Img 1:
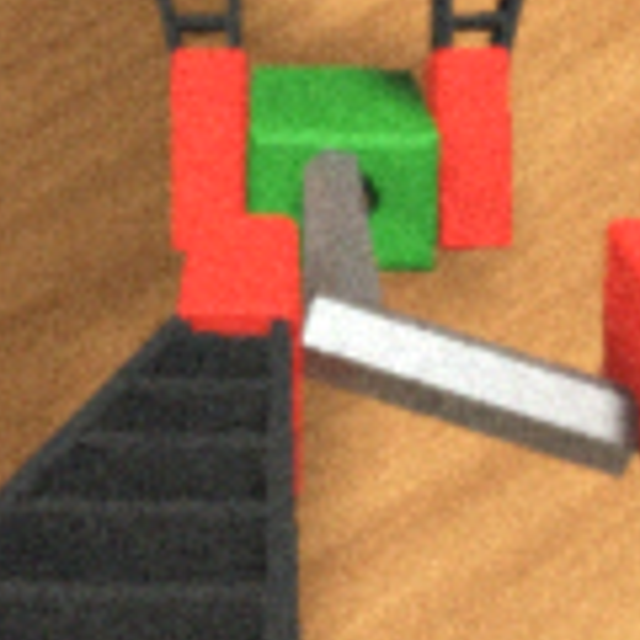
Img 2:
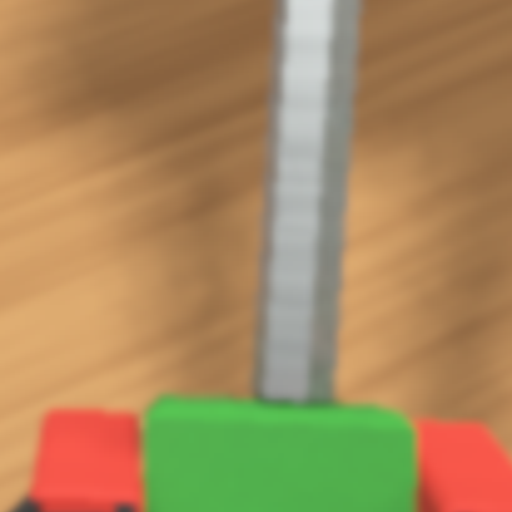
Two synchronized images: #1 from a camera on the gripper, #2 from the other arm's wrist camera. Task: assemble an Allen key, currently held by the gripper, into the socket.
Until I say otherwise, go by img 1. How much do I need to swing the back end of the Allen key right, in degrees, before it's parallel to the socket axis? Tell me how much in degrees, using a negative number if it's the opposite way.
1

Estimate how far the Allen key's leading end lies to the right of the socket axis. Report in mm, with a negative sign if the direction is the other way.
-1.6

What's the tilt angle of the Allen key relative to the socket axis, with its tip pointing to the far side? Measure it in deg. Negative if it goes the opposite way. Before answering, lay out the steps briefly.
If it were straight, the Allen key would be seen about 15° from end-on
It's seen about 11° from end-on
Its back end leans 15 - 11 = 4° to the near side, so its tip points to the far side
So: 4

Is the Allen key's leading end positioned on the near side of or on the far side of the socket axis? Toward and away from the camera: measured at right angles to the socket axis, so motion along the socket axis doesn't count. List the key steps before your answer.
Img 1: tip at [333, 175], socket at [349, 200]
Img 2: tip at [292, 401], socket at [265, 402]
Let g be the gap along the axis, d the offset away from img 1's camera, and s the offset to the right in img 1
s ≈ -1.6 mm
In img 1 it looks -3.3 mm out along the axis: 0.27 g + 0.96 d + 0.01 s = -3.3
In img 2 it looks 0.2 mm out along the axis: 1.0 g + 0.04 d - 0.01 s = 0.2
Solving: g = 0.3 mm, d = -3.5 mm
So: Near side

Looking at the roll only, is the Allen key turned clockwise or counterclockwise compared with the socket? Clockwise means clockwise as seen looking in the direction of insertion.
Clockwise

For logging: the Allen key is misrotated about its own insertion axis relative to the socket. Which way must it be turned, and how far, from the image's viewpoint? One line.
counterclockwise 16 degrees
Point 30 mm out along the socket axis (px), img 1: [362, 274]
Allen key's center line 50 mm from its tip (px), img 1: [341, 279]
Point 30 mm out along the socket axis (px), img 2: [276, 85]
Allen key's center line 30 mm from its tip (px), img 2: [312, 75]
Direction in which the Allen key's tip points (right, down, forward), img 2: [-0.06, 1.00, 0.01]
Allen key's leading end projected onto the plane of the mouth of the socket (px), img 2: [291, 405]
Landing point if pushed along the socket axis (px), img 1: [332, 174]

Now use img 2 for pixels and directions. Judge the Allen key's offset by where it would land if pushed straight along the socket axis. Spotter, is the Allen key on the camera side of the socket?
Yes

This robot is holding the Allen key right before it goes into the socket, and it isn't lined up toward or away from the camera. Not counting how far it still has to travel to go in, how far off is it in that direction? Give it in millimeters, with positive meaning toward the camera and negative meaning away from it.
+3.0 mm
